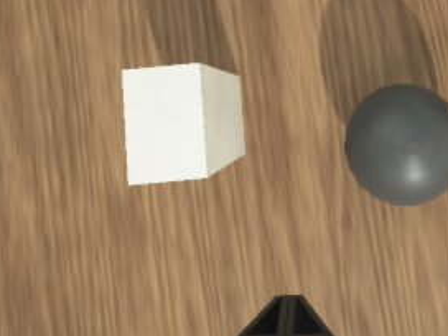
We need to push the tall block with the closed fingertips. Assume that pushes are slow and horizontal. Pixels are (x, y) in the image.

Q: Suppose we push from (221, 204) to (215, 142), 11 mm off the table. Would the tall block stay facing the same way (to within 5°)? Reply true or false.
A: true

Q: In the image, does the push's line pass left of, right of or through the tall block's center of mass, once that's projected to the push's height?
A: Through it

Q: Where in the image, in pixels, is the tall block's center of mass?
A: (195, 119)

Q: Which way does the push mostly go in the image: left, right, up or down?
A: up
